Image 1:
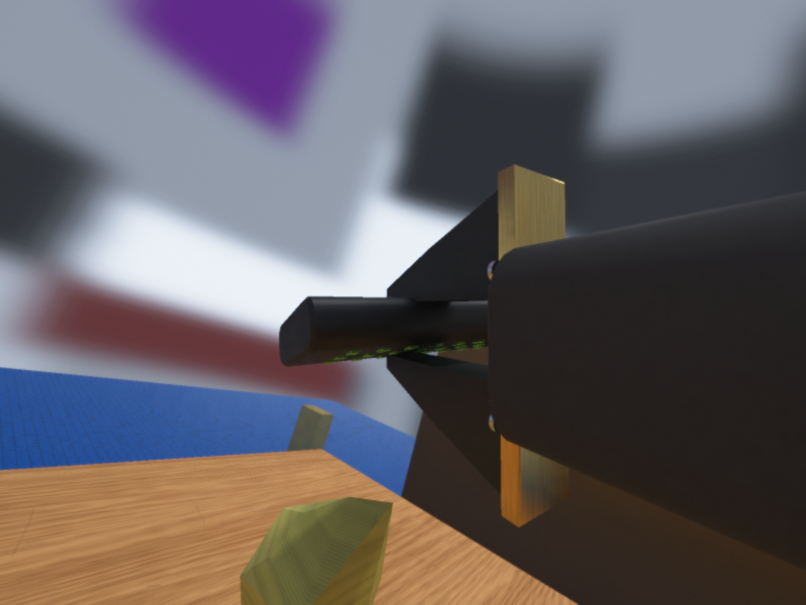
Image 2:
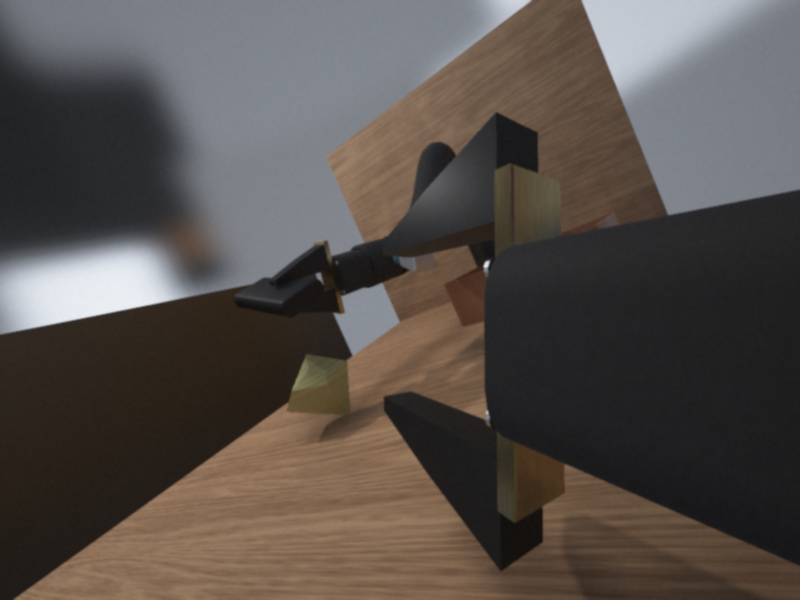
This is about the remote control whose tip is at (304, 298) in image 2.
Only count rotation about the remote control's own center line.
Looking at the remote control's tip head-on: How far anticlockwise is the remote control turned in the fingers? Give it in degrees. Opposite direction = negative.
16

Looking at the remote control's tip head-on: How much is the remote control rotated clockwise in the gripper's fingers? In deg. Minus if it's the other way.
-16
